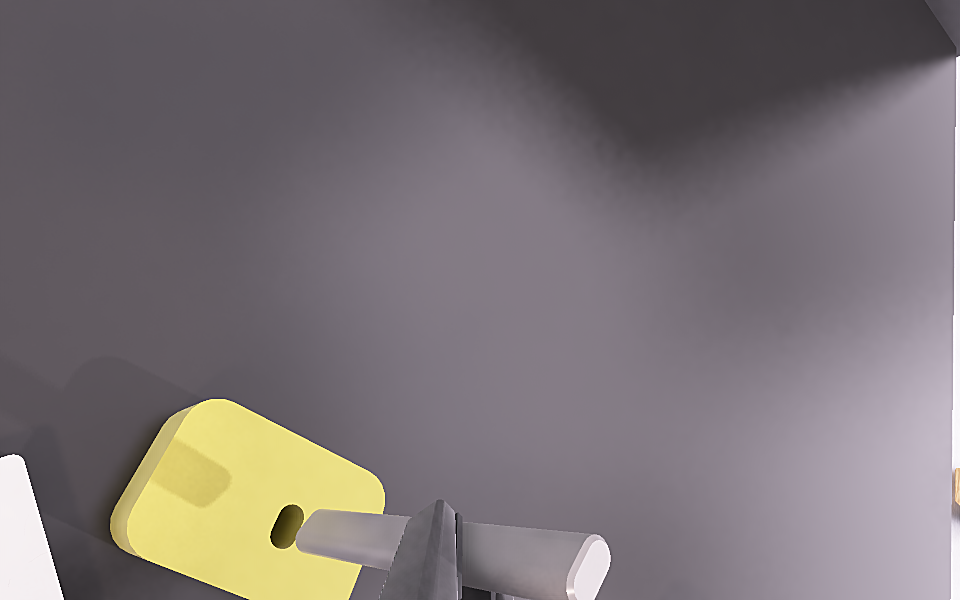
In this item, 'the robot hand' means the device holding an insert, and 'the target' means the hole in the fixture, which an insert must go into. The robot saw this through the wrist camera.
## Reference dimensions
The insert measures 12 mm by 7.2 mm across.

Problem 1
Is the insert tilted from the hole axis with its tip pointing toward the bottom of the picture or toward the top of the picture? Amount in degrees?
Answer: 1° up
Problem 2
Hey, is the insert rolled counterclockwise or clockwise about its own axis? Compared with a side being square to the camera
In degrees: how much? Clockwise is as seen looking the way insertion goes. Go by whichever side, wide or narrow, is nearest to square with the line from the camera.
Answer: 32° clockwise
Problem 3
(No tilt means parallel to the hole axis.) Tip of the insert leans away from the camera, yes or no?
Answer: No
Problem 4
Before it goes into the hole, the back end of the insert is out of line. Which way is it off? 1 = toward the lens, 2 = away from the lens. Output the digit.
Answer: 2
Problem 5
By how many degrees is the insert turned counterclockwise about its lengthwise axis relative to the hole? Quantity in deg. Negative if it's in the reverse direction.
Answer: -18
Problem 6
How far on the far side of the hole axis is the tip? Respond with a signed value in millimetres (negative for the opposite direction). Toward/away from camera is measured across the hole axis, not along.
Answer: -1.5
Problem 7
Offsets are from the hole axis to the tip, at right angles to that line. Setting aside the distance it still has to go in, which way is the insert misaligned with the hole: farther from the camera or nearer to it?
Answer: Nearer
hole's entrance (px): (287, 526)
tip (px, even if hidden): (313, 530)
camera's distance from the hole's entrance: 21.1 cm
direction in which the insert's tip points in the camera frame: [-0.65, 0.18, 0.74]
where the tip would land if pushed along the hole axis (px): (282, 527)
